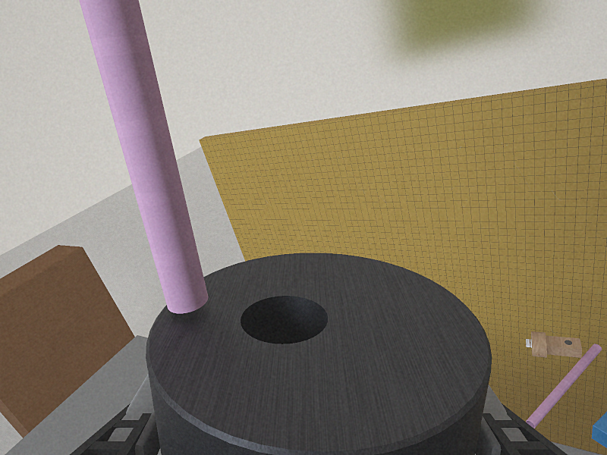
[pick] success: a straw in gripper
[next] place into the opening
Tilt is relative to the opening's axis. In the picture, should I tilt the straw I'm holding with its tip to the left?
Yes

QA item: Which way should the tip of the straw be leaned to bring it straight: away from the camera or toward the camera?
The tip should be leaned 3.3° toward the camera.

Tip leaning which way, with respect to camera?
Away from the camera.

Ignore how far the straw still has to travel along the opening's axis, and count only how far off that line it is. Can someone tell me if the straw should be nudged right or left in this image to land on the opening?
It should be nudged right.

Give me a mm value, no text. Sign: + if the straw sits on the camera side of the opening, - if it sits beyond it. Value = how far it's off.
-7

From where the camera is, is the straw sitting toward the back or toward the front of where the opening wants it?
back

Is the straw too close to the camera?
No.
